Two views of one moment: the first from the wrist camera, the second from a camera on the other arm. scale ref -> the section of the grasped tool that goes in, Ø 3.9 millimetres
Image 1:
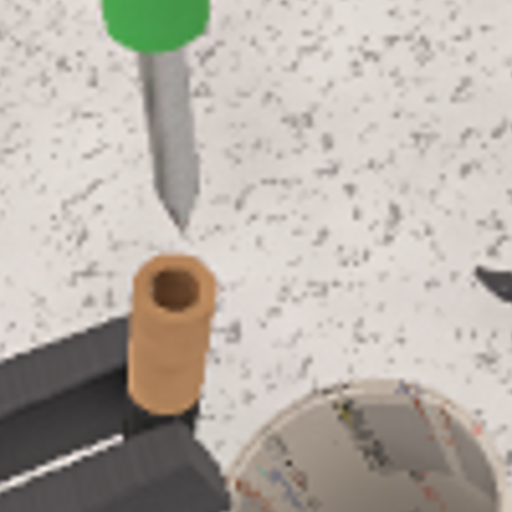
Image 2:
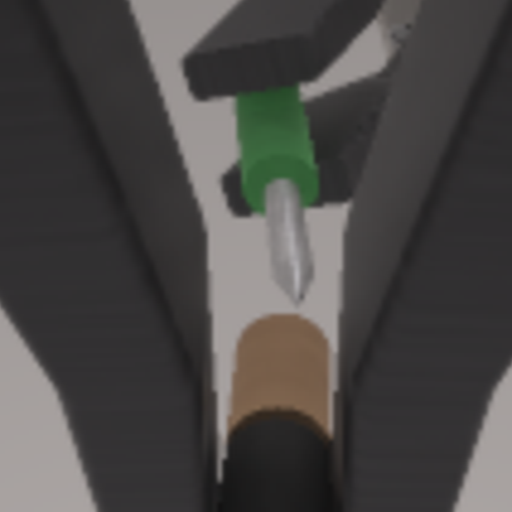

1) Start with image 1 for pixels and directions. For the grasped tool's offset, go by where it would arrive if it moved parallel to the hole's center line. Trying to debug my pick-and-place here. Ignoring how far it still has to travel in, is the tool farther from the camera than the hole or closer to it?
Closer
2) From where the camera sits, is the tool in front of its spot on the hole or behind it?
in front
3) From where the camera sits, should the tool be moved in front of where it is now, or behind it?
behind
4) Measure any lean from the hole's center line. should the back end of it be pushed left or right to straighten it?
right
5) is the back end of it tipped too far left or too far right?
left
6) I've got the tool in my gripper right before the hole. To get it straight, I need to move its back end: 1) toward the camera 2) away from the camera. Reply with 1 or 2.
1
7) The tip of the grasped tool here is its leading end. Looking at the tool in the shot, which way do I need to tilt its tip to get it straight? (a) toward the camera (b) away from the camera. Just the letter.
b
